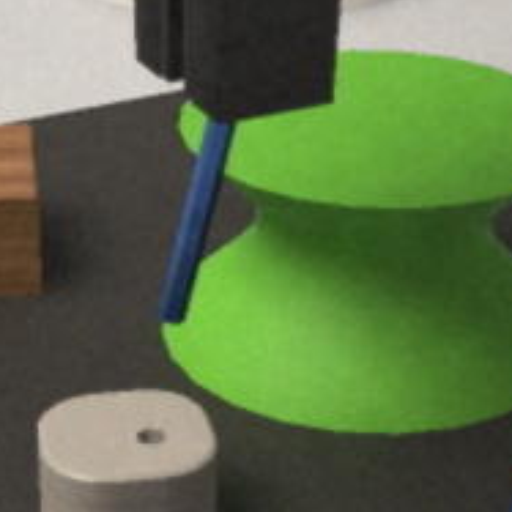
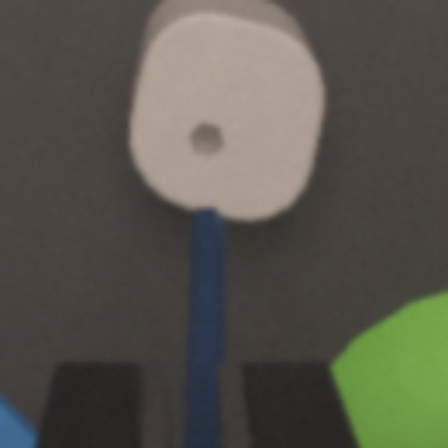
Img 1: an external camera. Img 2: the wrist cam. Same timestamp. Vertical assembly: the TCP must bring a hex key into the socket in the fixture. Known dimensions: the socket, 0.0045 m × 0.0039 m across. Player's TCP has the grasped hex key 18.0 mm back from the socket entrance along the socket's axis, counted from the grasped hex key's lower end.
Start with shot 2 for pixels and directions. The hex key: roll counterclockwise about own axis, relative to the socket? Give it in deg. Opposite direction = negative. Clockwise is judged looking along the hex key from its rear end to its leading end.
15
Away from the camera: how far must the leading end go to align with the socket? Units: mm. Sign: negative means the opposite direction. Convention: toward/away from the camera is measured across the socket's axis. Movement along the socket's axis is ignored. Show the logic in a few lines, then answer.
Shot 2: leading end at (208, 218), socket at (206, 139)
Shot 1: leading end at (171, 319), socket at (151, 436)
Let g be the gap along the axis, d the offset away from shot 2's camera, and s the offset to the right in shot 2
s ≈ -0.8 mm
In shot 2 it looks 8.1 mm out along the axis: 0.31 g + 0.95 d + 0.01 s = 8.1
In shot 1 it looks 15.5 mm out along the axis: 0.85 g + 0.24 d + 0.47 s = 15.5
Solving: g = 17.9 mm, d = 2.7 mm
Answer: -2.7
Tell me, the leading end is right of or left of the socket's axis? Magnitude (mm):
left, 0.8 mm
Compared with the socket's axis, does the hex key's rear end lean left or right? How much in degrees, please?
left, 4 deg
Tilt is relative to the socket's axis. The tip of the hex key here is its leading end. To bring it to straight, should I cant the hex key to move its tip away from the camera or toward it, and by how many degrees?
Tip away from the camera, 13°
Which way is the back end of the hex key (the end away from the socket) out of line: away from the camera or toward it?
Away from the camera
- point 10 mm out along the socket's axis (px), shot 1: (151, 373)
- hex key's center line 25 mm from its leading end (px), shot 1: (215, 145)
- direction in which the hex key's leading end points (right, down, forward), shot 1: [-0.22, 0.83, 0.51]
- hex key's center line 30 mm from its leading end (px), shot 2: (204, 425)
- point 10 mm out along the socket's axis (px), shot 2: (210, 168)
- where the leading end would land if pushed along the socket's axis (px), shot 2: (202, 161)
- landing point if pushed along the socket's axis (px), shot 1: (171, 434)
